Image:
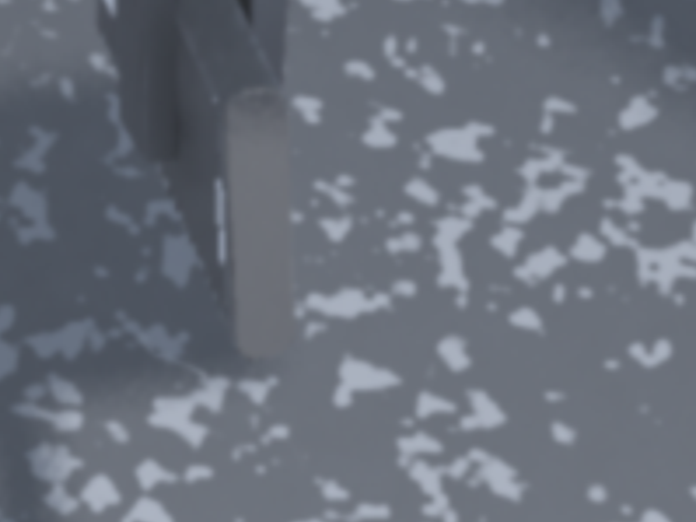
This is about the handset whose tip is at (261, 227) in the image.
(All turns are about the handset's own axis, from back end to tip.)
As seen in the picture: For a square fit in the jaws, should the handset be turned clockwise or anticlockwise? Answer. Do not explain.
Clockwise
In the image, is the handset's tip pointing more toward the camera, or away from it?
Toward
